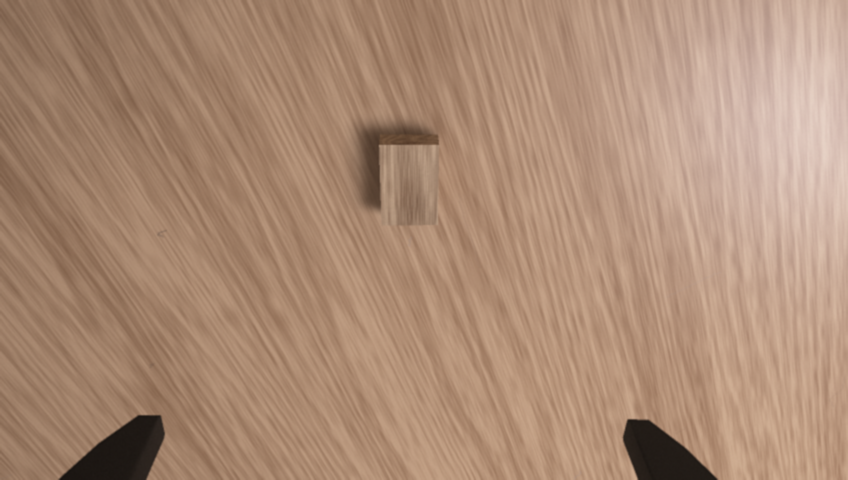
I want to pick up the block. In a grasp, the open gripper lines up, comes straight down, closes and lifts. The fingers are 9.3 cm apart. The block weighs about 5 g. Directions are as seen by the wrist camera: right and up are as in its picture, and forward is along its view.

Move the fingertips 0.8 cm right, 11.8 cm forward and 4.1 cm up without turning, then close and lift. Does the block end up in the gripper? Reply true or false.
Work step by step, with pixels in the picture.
Open fingertips: [307, 229] and [551, 233]
Their height above the table: 2.0 cm
Way in: clear.
Between the pads: nothing. They close 0.9 cm short of it.
Answer: false
